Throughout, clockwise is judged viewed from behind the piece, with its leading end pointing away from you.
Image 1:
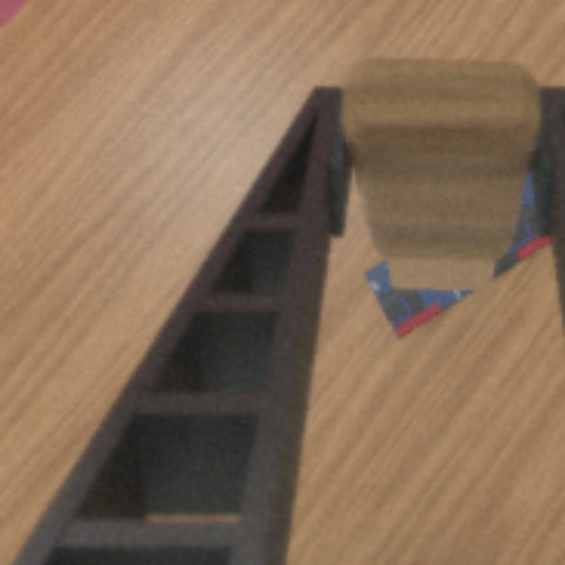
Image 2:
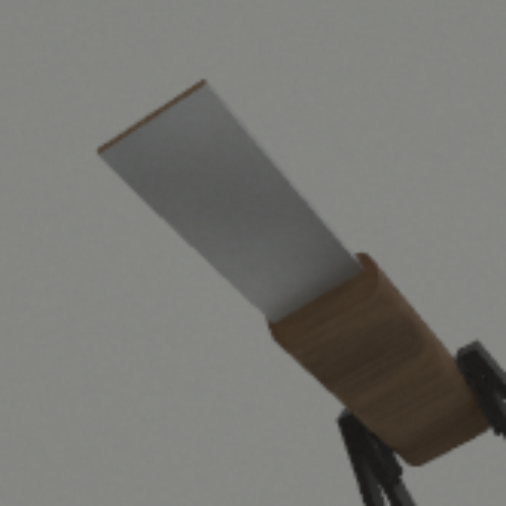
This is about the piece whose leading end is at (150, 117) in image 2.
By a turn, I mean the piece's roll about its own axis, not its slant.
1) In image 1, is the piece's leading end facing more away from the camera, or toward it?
away
